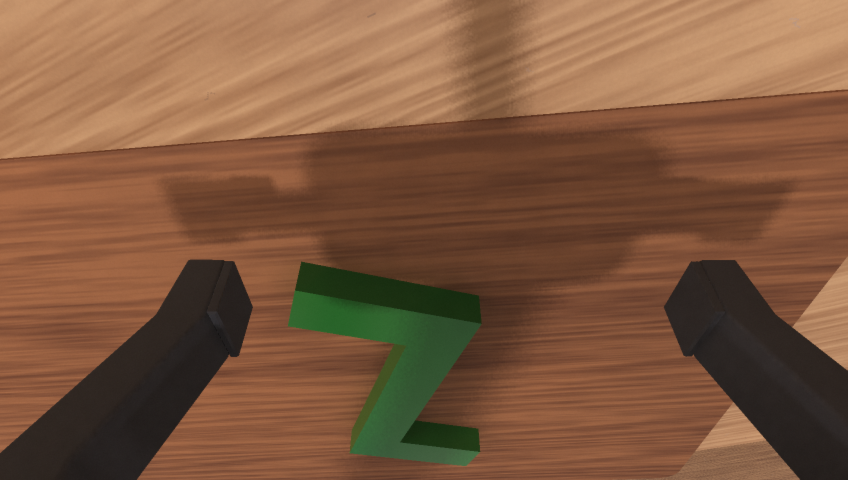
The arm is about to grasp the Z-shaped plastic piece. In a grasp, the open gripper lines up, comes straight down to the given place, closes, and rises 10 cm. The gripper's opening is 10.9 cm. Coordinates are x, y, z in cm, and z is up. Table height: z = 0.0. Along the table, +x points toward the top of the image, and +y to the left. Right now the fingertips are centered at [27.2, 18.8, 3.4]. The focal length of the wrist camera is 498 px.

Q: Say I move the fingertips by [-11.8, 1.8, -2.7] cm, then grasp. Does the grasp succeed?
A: Yes.
